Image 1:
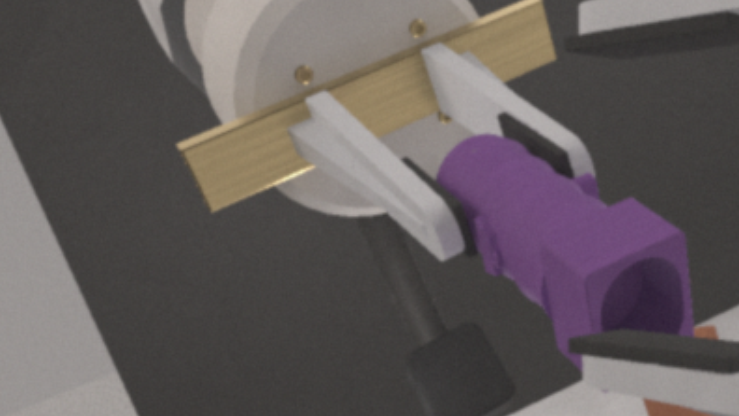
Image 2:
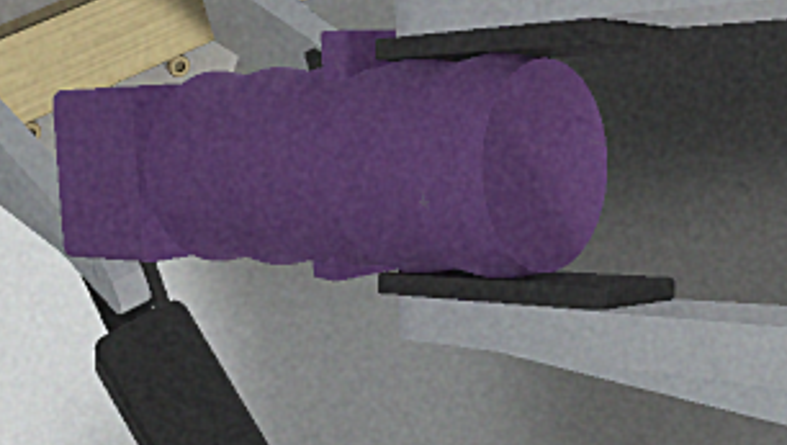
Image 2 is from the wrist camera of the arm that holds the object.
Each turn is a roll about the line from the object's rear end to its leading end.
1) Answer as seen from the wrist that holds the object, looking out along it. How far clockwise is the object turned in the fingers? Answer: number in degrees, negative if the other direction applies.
-4
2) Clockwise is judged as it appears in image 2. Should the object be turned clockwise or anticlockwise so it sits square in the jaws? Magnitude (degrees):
4° clockwise
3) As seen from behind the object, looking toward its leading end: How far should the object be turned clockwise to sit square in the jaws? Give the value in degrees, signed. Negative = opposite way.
4
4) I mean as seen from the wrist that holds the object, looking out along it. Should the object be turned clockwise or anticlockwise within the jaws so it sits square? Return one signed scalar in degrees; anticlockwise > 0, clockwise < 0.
-4
